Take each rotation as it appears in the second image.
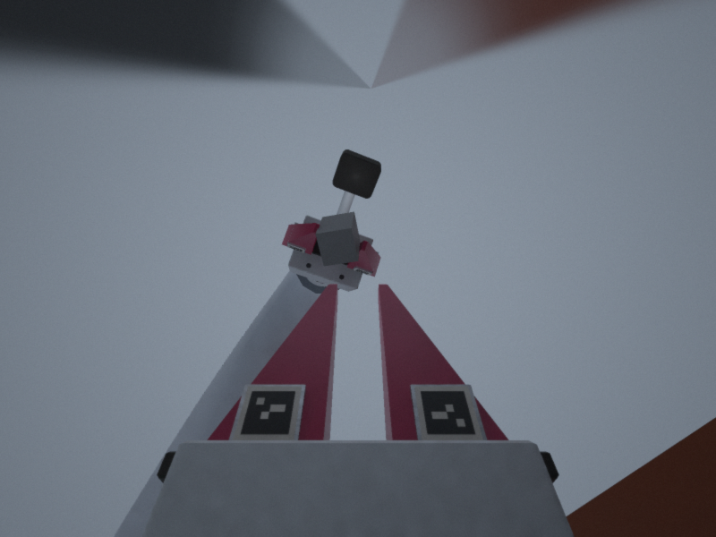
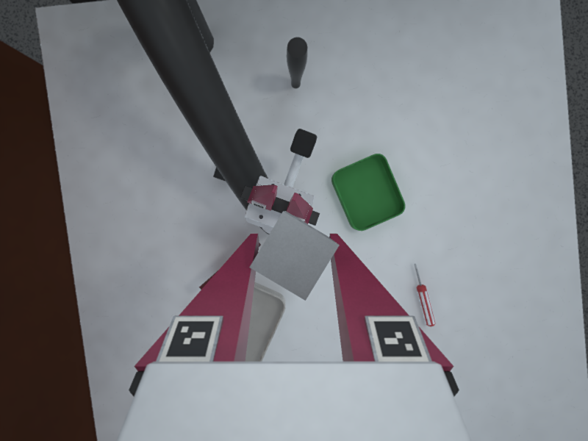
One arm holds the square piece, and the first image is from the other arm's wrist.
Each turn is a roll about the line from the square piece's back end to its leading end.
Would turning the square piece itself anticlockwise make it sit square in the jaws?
Yes
